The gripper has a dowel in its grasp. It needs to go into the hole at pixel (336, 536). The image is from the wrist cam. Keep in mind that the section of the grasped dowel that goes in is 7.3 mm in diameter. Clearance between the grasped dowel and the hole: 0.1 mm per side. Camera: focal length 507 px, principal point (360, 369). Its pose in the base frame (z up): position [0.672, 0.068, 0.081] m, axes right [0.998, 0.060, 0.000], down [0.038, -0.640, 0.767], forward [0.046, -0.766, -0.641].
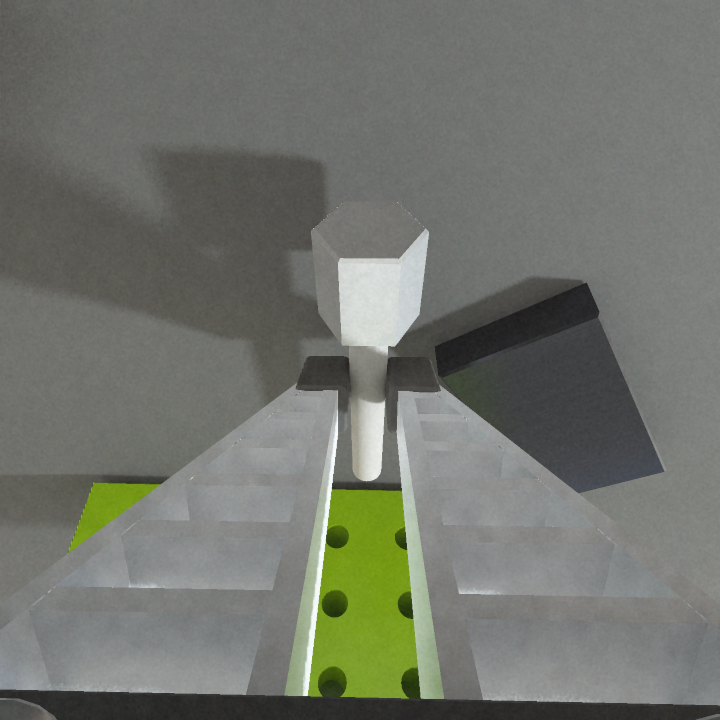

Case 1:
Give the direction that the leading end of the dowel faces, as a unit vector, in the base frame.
[0.06, -1.00, 0.00]

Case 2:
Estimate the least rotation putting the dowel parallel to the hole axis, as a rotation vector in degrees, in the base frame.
[0, 0, -4]

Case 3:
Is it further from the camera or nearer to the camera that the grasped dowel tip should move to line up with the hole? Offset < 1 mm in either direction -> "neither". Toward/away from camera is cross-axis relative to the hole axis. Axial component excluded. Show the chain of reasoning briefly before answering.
Leading end at (366, 468), hole at (336, 536)
Gap along the axis ≈ 39.4 mm
Pushed straight in, it lands at (358, 529)
Its miss has a component of 9.0 px further from the camera
Scale that way ≈ 3.1 px/mm
Offset = 9.0 / 3.1 = 2.9 mm
Answer: nearer

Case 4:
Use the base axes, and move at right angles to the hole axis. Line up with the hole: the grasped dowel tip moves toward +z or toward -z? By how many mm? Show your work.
Move to the right ≈ -6.5 mm, along [1.00, 0.00, 0.08]
Move further from the camera ≈ -2.9 mm, along [0.08, 0.00, -1.00]
z: -6.5 × 0.08 + -2.9 × -1.0 = 2.4 mm
Answer: +z, 2.4 mm

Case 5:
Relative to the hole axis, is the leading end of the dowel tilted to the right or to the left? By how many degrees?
right, 4 degrees

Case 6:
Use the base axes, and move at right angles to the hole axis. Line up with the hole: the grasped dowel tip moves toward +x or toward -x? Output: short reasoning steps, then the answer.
Move to the right ≈ -6.5 mm, along [1.00, 0.00, 0.08]
Move further from the camera ≈ -2.9 mm, along [0.08, 0.00, -1.00]
x: -6.5 × 1.0 + -2.9 × 0.08 = -6.7 mm
Answer: -x

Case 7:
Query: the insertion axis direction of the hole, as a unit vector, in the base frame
[0.00, -1.00, 0.00]

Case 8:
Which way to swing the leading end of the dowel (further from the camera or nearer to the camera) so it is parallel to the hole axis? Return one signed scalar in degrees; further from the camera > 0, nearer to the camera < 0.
0
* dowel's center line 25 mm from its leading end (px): (367, 412)
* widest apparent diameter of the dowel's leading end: 29 px
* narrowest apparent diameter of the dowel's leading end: 25 px
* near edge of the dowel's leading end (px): (365, 481)
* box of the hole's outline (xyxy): [324, 524, 348, 548]
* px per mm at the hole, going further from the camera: 3.1
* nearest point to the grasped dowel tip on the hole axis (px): (340, 475)
